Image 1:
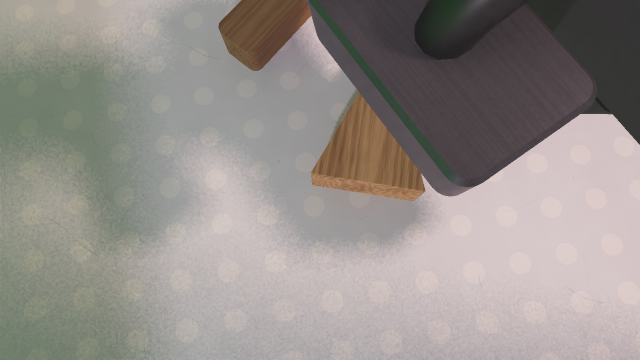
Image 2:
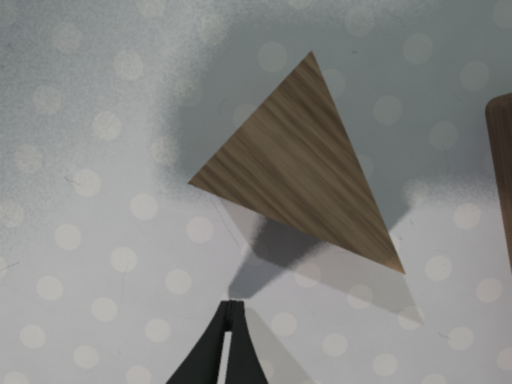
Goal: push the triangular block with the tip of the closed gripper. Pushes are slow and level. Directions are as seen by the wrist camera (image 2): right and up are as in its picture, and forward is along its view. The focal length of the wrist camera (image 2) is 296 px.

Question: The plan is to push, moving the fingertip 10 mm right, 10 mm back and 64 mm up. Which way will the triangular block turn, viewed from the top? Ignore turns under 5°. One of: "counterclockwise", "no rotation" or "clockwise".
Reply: clockwise
